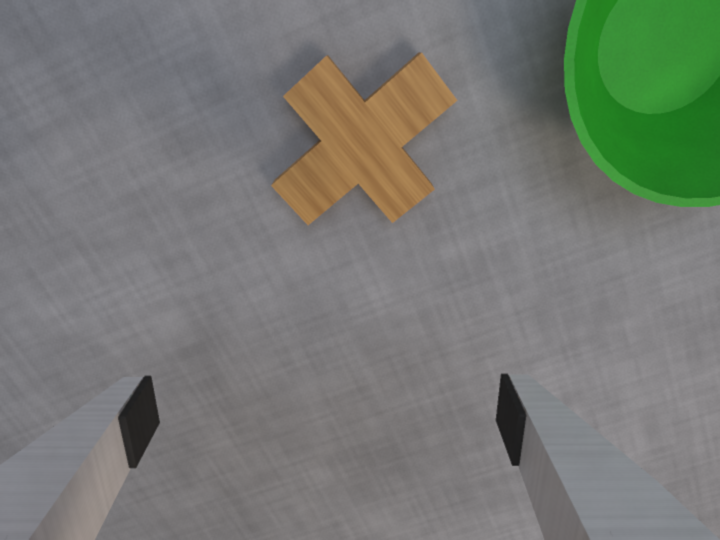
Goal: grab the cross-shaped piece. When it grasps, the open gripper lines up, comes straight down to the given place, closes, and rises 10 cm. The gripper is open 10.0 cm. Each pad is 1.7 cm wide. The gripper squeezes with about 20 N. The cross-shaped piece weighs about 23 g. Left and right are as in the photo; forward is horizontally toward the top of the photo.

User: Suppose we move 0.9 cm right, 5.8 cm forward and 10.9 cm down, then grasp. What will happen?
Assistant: It's held firmly, and lifts cleanly.
